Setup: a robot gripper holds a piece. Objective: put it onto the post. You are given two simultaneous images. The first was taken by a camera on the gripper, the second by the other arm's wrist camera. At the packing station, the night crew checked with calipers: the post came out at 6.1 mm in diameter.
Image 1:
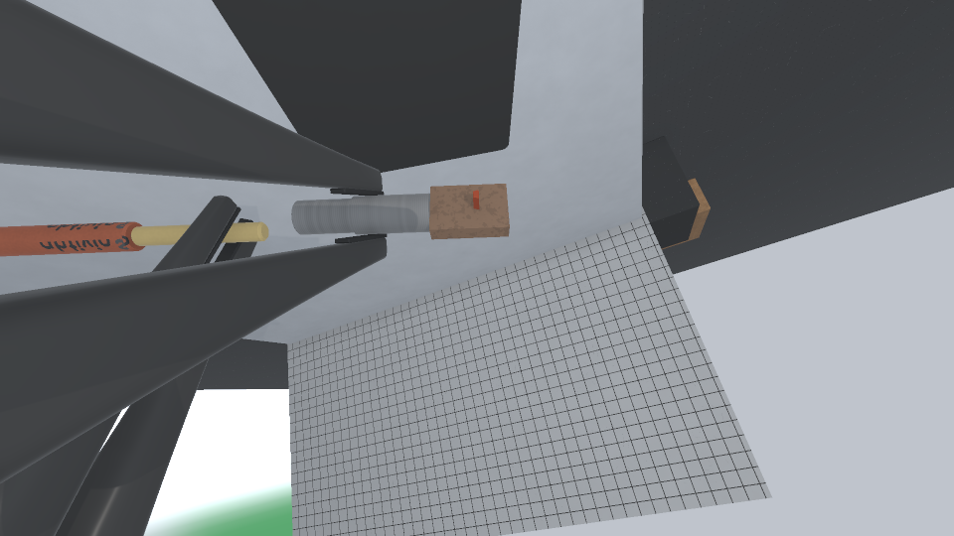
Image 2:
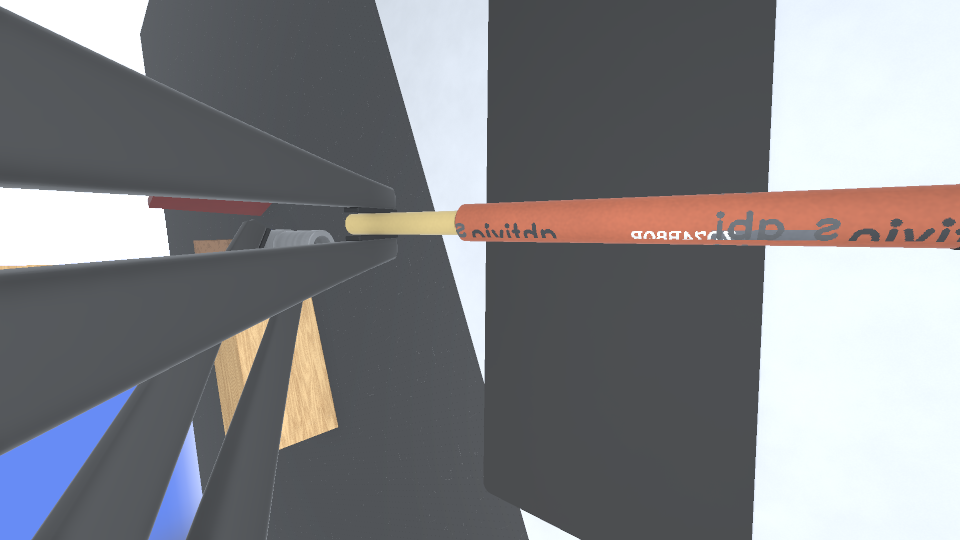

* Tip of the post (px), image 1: (265, 231)
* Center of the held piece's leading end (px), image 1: (299, 217)
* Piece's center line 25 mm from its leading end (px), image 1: (383, 214)
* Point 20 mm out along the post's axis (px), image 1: (329, 229)
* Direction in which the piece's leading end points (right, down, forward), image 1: [-1.00, 0.04, 0.01]
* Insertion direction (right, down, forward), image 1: [-1.00, 0.04, -0.02]
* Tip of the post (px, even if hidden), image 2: (351, 224)
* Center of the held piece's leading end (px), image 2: (322, 245)
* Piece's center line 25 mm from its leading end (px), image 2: (273, 246)
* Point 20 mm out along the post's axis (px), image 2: (307, 224)
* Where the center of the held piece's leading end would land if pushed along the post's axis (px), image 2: (352, 246)
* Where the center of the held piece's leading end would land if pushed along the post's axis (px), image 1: (253, 219)

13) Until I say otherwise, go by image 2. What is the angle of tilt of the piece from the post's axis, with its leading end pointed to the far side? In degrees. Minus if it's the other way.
1

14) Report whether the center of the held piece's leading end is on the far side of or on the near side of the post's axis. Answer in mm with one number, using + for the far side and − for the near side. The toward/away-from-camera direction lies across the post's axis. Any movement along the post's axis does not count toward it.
0

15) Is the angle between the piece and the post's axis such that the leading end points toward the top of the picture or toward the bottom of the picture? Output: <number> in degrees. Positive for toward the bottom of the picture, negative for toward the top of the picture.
-1
